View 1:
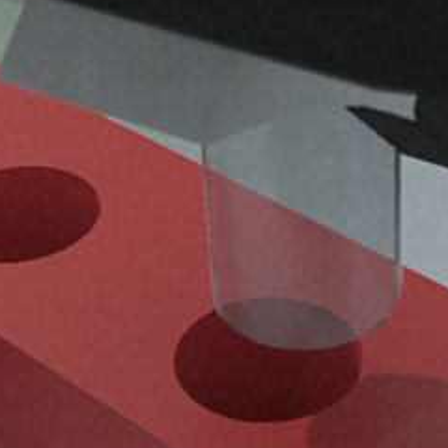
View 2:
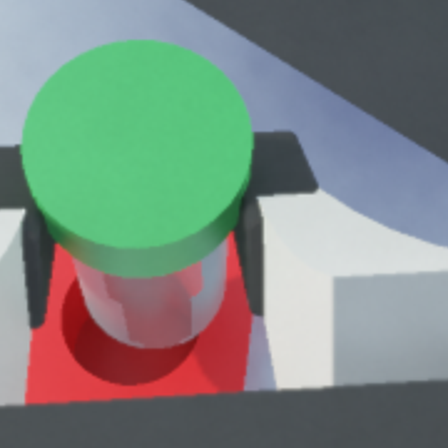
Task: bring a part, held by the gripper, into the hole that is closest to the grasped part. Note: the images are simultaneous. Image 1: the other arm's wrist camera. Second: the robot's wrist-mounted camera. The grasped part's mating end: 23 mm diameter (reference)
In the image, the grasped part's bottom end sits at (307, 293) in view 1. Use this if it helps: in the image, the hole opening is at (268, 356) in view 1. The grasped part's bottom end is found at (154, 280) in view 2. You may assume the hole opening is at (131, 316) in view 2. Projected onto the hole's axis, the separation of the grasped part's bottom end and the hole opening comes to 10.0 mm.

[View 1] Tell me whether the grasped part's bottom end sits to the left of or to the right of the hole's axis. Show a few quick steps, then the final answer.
Lower end at (307, 293), hole at (268, 356)
Gap along the axis ≈ 10.0 mm
Pushed straight in, it lands at (308, 356)
Its miss has a component of 39.5 px to the right
Scale that way ≈ 8.01 px/mm
Offset = 39.5 / 8.01 = 4.9 mm
Answer: right
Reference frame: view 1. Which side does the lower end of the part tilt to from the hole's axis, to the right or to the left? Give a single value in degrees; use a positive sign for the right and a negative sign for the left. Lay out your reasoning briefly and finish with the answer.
Lower end at (307, 293)
20 mm back along its center line: (301, 156)
If it were straight, that would be at (305, 155)
The difference has a component of 3.6 px to the left
At about 8.66 px/mm, that's 3.6 / 8.66 = 0.4 mm
Its upper end leans asin(0.4 / 20) = 1° that way, so its lower end points to the right
Answer: 1
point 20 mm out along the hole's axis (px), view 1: (264, 226)
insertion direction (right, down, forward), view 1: [0.01, 0.87, 0.50]
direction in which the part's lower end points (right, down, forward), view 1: [0.03, 0.86, 0.51]
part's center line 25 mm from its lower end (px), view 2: (147, 223)
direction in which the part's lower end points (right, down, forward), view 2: [0.02, 0.41, 0.91]
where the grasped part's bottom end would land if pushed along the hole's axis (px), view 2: (156, 300)
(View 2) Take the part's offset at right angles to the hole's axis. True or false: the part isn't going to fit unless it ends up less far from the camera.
True
